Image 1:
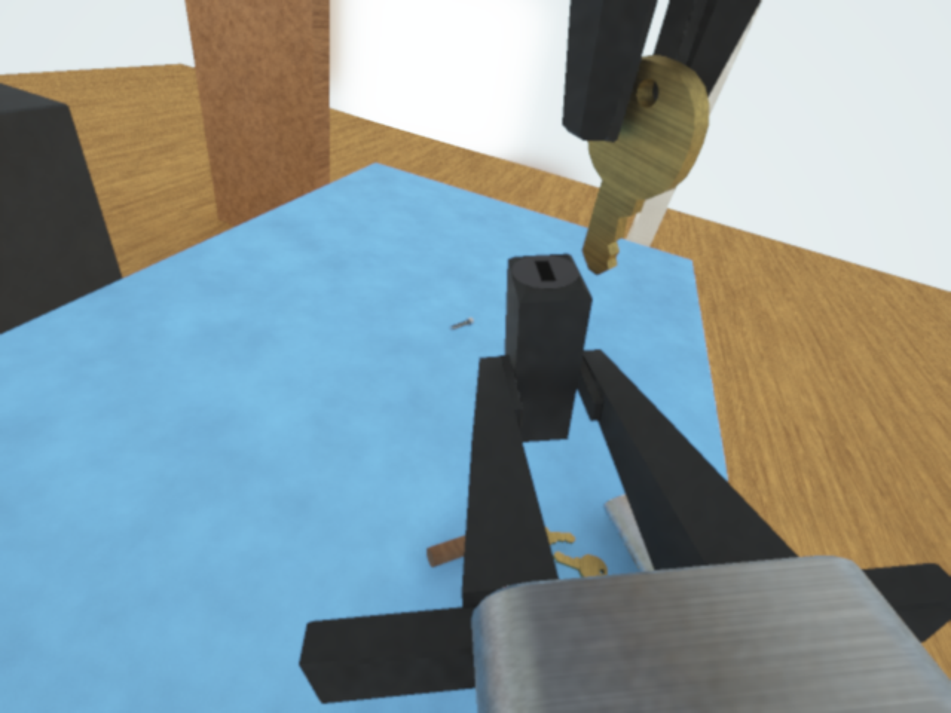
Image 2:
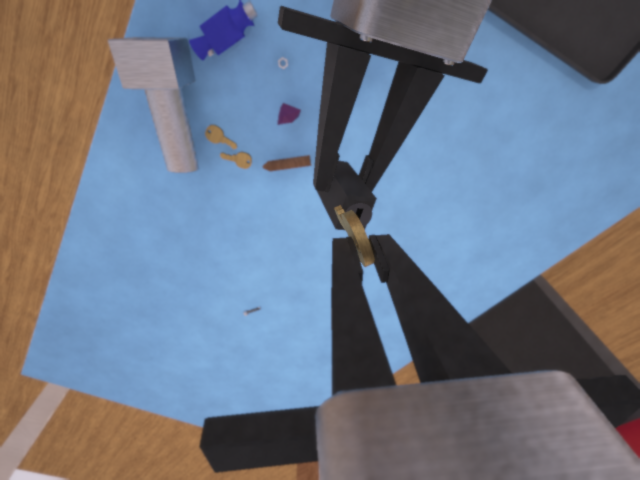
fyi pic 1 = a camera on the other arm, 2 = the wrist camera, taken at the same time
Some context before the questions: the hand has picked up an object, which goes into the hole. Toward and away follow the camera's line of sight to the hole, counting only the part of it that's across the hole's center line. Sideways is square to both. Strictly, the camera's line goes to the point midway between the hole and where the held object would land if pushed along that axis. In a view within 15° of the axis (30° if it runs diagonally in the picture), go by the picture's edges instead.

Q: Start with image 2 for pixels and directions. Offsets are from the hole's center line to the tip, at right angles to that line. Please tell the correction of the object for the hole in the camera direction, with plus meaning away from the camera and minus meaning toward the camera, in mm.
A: +9.1 mm
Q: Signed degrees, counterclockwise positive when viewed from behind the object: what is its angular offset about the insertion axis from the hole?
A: +32
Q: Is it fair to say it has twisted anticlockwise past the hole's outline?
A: Yes
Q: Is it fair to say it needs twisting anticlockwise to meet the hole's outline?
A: No
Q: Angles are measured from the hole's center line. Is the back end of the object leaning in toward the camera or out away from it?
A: toward
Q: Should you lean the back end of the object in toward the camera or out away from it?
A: away
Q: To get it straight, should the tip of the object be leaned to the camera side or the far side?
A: Lean it 9° to the camera side.
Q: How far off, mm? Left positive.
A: 6.1 mm
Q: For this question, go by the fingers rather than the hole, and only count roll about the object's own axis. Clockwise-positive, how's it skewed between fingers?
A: -18°
